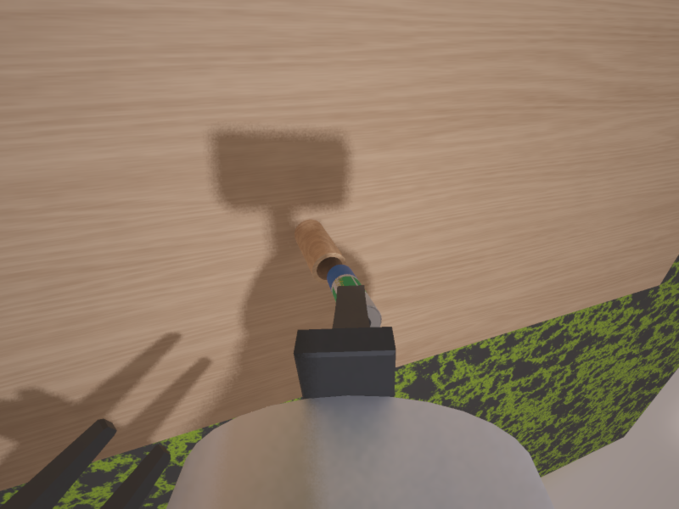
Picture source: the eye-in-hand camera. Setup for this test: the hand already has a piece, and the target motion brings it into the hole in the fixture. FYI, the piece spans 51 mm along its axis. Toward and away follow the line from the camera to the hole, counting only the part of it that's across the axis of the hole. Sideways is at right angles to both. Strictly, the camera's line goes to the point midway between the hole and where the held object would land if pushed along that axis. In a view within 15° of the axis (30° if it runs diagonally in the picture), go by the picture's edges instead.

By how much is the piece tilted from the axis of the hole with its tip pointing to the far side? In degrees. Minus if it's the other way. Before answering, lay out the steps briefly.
If it were straight, the piece would be seen about 39° from end-on
It's seen about 23° from end-on
Its tail end leans 39 - 23 = 16° to the near side, so its tip points to the far side
So: 16
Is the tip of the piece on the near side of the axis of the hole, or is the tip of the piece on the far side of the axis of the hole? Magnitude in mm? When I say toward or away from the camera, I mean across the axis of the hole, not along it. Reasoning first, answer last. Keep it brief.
Tip at (340, 276), hole at (329, 268)
Gap along the axis ≈ 9.4 mm
Pushed straight in, it lands at (334, 267)
Its miss has a component of 1.7 px to the far side
Scale that way ≈ 1.44 px/mm
Offset = 1.7 / 1.44 = 1.2 mm
So: far side, 1.2 mm
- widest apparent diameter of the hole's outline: 27 px
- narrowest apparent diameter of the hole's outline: 22 px
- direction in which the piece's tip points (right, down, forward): [-0.18, -0.28, 0.94]
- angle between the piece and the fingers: 19°
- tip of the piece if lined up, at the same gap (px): (335, 277)
